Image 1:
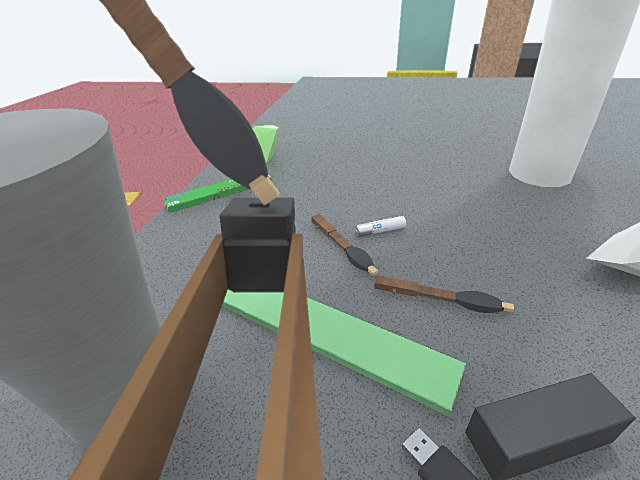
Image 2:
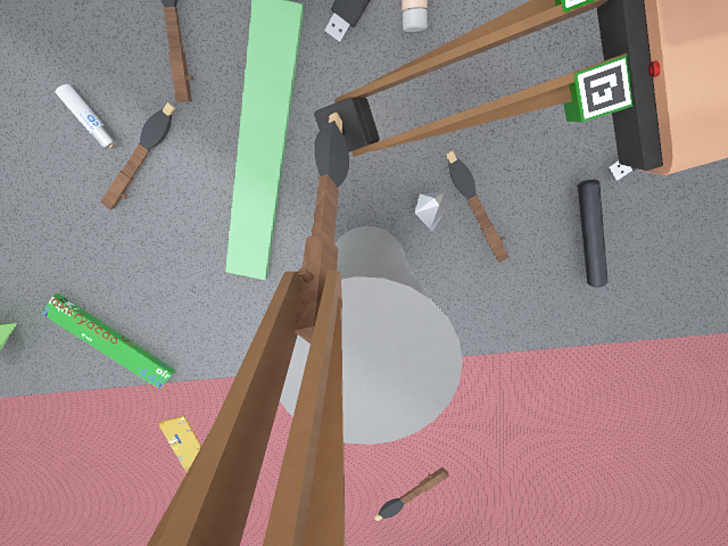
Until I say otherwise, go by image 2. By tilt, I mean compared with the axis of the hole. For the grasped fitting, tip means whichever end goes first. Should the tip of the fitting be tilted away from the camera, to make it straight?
No

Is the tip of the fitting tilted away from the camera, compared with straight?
Yes

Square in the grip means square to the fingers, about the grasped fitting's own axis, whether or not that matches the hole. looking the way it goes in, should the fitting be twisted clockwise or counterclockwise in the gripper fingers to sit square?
clockwise

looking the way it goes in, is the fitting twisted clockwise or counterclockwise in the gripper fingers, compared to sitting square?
counterclockwise

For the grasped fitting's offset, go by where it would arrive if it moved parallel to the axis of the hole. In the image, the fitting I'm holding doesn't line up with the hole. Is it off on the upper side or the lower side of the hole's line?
upper

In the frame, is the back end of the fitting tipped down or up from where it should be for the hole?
down

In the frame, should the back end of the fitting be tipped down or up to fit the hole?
up

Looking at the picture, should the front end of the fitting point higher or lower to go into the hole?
lower
